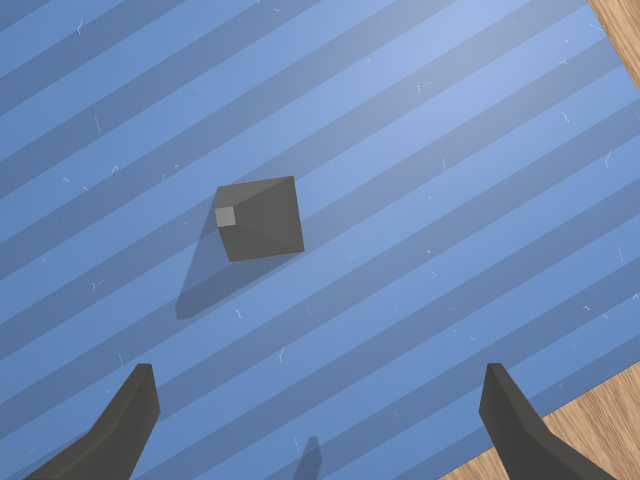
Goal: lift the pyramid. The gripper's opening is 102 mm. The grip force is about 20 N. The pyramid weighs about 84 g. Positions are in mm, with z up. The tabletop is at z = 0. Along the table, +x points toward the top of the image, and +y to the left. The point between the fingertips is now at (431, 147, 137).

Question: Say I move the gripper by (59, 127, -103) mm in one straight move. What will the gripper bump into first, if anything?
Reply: The pyramid
